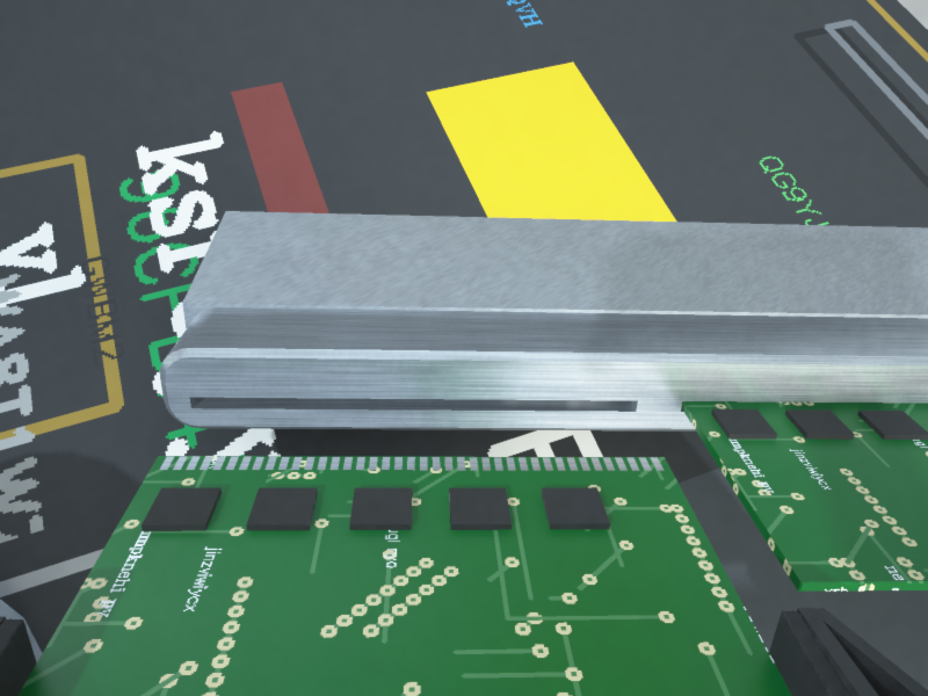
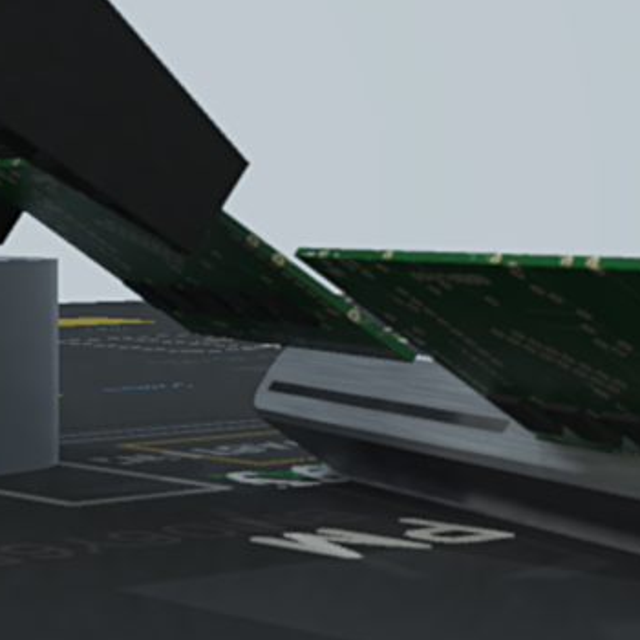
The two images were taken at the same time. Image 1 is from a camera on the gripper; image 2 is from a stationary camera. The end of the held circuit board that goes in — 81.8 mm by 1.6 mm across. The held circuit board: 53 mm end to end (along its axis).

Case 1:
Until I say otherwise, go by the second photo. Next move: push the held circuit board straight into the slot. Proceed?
Yes. It's lined up and straight, so push it straight in.

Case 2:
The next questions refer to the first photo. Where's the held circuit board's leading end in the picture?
(416, 460)

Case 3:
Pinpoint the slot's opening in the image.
(418, 404)

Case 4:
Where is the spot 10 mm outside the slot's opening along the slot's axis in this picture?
(417, 433)

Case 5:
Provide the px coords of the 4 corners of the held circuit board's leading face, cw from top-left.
(170, 455), (653, 456), (651, 464), (172, 463)

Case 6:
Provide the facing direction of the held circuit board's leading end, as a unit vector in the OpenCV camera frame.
[-0.05, -0.43, 0.90]

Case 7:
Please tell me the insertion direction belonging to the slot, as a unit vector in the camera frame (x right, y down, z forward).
[-0.05, -0.43, 0.90]

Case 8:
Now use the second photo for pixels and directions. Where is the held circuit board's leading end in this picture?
(293, 344)

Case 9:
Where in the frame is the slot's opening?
(375, 403)

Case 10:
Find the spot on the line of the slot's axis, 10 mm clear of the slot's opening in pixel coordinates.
(330, 371)

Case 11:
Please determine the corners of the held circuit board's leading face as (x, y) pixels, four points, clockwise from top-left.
(202, 328), (412, 354), (406, 363), (198, 335)

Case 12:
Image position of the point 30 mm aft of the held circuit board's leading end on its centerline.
(154, 241)

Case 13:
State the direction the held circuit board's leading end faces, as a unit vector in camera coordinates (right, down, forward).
[0.79, 0.57, 0.24]

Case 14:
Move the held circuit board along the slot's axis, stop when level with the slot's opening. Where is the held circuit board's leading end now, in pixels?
(375, 403)

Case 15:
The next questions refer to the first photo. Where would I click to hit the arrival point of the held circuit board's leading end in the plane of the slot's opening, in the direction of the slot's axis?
(417, 404)
